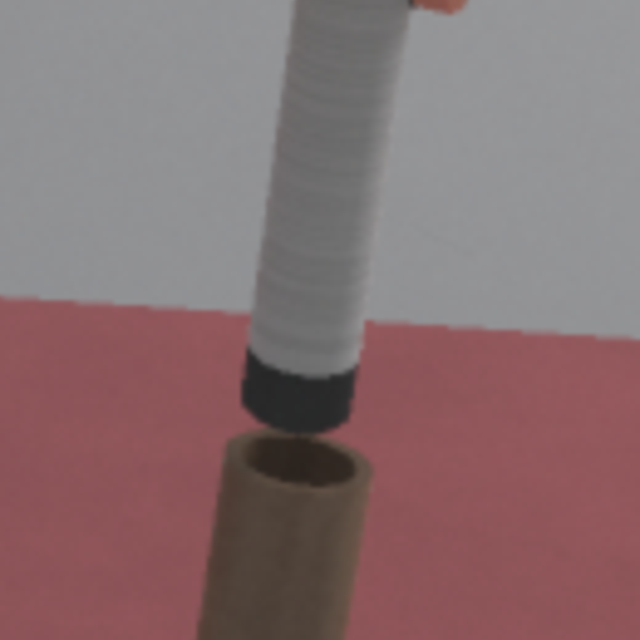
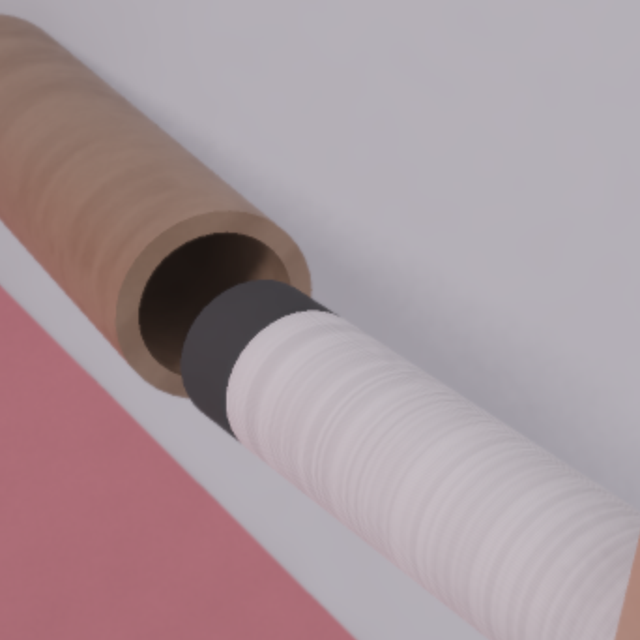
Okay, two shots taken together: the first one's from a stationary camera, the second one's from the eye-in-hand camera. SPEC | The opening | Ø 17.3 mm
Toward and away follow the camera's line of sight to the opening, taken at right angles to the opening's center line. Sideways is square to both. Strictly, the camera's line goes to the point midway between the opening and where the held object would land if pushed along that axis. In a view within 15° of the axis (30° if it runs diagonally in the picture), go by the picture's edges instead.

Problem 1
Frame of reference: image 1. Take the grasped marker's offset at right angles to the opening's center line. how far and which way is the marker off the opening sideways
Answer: 2 mm left

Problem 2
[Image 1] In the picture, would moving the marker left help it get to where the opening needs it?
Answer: No

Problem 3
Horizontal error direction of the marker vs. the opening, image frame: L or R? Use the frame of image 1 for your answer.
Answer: L

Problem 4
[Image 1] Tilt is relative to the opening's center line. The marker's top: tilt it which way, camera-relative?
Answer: Away from the camera.

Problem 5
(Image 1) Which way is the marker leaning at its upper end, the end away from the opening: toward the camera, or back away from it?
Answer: Toward the camera

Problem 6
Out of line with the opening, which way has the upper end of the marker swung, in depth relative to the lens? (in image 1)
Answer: Toward the lens
